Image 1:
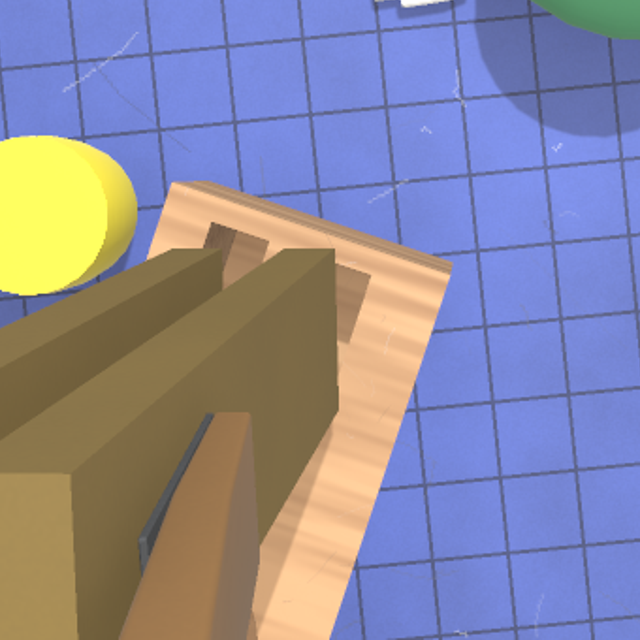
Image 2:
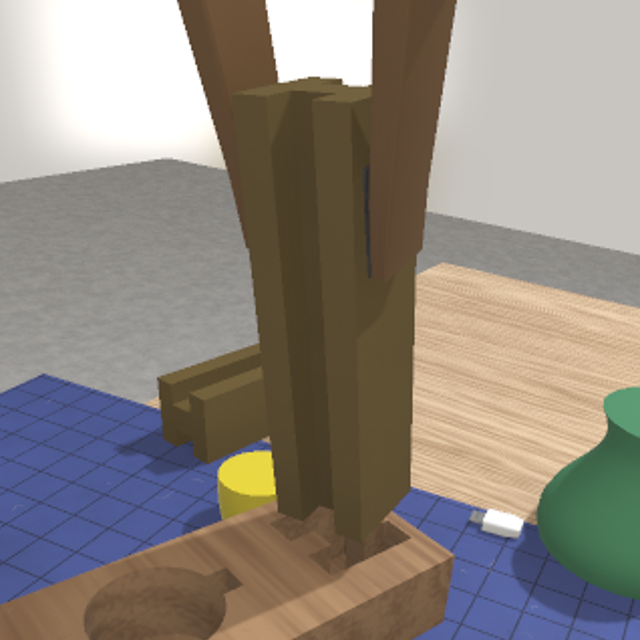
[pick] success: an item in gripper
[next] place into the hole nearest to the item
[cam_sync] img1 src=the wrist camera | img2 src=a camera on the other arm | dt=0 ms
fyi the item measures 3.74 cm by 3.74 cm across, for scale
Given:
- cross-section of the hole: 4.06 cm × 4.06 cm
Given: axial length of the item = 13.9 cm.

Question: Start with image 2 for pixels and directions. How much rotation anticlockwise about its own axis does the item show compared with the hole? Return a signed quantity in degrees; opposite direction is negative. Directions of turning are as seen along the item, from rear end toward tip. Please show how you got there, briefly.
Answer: Across its tip, its midline runs from [305, 488] to [387, 515]
Matched to the hole, that would run from [316, 481] to [376, 523]
So it's rolled about 19° anticlockwise
Answer: 19

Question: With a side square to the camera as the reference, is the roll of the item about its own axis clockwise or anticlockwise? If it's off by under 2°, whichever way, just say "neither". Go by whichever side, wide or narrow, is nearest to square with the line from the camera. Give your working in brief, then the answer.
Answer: Across its tip, its midline runs from [305, 488] to [387, 515]
Square to the camera, that would run from [297, 503] to [393, 499]
So it's rolled about 33° clockwise
Answer: clockwise

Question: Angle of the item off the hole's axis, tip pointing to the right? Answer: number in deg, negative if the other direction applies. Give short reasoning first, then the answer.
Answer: Tip at [345, 501]
50 mm back along its center line: [340, 384]
If it were straight, that would be at [352, 382]
The difference has a component of 12.0 px to the left
At about 2.87 px/mm, that's 12.0 / 2.87 = 4.2 mm
Its rear end leans asin(4.2 / 50) = 5° that way, so its tip points to the right
Answer: 5

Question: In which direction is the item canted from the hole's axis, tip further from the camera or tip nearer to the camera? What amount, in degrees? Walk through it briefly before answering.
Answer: If it were straight, the item would be seen about 56° from end-on
It's seen about 54° from end-on
Its rear end leans 56 - 54 = 2° nearer to the camera, so its tip points further from the camera
Answer: further, 2°

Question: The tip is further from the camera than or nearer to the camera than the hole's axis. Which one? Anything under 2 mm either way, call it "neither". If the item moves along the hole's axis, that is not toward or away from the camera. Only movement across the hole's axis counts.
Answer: neither

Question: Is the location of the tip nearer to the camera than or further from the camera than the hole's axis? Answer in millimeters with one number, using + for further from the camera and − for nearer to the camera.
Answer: 1.2

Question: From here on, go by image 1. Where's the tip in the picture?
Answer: [255, 329]

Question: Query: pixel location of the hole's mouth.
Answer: [264, 328]

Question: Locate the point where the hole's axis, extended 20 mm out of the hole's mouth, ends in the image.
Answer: [247, 341]

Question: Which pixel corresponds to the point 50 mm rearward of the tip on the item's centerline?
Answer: [185, 393]

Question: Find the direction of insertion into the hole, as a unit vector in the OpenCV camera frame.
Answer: [0.00, -0.01, 1.00]

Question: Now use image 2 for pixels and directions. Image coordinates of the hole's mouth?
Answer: [340, 530]

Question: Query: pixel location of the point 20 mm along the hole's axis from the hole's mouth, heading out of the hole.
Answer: [342, 488]

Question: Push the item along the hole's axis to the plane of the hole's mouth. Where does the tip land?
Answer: [343, 528]

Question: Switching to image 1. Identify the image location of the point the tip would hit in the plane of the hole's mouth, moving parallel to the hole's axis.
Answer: [267, 321]

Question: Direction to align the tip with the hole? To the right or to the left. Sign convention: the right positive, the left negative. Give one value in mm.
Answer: -0.5

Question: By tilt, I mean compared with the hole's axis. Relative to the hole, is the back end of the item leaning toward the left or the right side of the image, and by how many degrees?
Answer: Toward the left side, 3 degrees

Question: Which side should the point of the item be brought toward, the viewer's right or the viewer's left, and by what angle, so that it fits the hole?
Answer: The viewer's left, 3°
